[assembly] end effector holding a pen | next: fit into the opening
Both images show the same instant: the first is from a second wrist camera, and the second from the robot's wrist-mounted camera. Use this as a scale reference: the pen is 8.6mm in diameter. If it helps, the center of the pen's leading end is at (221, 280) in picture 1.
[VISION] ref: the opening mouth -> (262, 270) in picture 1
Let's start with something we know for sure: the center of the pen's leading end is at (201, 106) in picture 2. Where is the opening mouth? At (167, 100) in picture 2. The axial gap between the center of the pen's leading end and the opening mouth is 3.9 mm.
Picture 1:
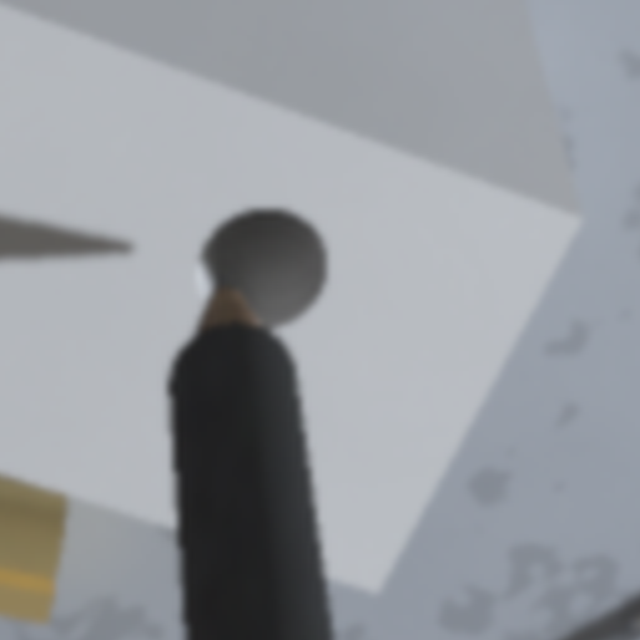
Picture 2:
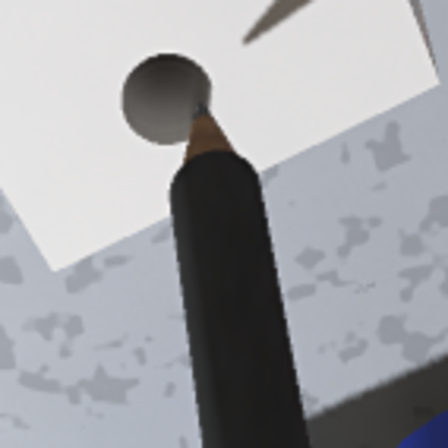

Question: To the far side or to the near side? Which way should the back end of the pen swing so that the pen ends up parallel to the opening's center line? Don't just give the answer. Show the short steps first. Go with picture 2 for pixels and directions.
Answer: If it were straight, the pen would be seen about 27° from end-on
It's seen about 30° from end-on
Its back end leans 30 - 27 = 3° to the far side, so its leading end points to the near side
Answer: Near side
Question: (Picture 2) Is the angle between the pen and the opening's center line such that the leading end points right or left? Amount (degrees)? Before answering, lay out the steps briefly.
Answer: Leading end at (201, 106)
30 mm back along its center line: (231, 293)
If it were straight, that would be at (214, 280)
The difference has a component of 16.4 px right
At about 11.45 px/mm, that's 16.4 / 11.45 = 1.4 mm
Its back end leans asin(1.4 / 30) = 3° that way, so its leading end points left
Answer: 3 degrees left
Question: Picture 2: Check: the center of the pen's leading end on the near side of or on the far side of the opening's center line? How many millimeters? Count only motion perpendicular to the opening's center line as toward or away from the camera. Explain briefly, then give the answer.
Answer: Picture 2: leading end at (201, 106), opening at (167, 100)
Picture 1: leading end at (221, 280), opening at (262, 270)
Let g be the gap along the axis, d the offset away from picture 2's camera, and s the offset to the right in picture 2
s ≈ 3.3 mm
In picture 2 it looks 0.8 mm out along the axis: 0.46 g + 0.89 d - 0.02 s = 0.8
In picture 1 it looks 0.3 mm out along the axis: 0.49 g - 0.53 d - 0.69 s = 0.3
Solving: g = 4.0 mm, d = -1.1 mm
Answer: 1.1 mm to the near side
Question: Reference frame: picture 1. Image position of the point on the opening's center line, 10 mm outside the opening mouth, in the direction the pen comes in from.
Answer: (270, 346)
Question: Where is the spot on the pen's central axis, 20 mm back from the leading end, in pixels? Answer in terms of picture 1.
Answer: (236, 423)
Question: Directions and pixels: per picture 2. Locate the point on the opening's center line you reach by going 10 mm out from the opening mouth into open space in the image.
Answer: (170, 152)
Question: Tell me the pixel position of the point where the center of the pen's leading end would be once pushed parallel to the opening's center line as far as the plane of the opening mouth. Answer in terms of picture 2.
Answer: (199, 86)
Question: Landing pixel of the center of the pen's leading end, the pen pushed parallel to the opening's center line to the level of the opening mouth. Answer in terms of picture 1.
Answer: (219, 251)
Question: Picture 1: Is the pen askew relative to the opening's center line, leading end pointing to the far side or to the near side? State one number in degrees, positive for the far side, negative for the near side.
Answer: 4
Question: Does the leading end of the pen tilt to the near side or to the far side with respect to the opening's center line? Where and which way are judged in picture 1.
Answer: Far side
